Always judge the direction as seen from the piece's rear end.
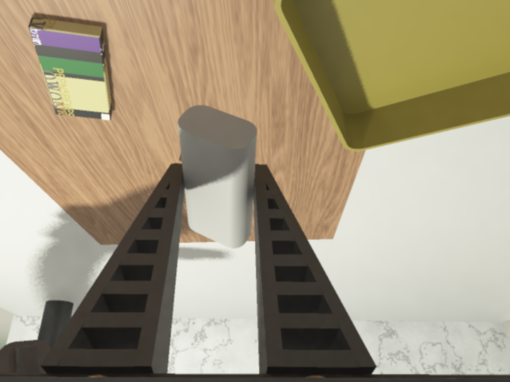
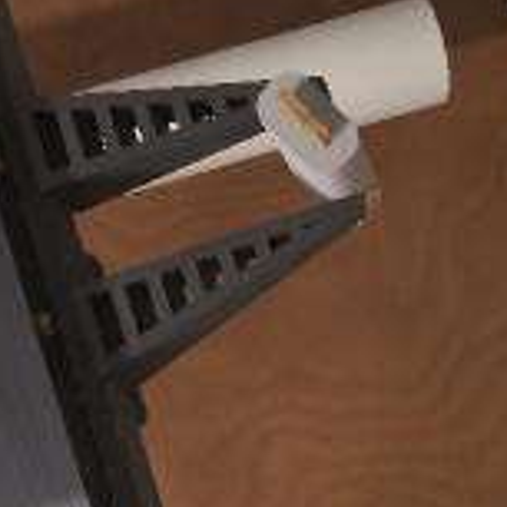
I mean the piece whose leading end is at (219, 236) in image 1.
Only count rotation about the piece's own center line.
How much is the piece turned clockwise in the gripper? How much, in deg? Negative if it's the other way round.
+29
